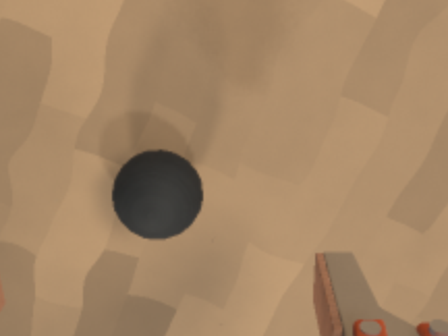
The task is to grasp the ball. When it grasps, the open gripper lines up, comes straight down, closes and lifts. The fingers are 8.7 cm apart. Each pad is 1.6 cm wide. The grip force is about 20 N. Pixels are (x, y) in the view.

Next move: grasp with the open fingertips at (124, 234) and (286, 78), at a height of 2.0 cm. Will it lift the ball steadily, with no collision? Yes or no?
Yes
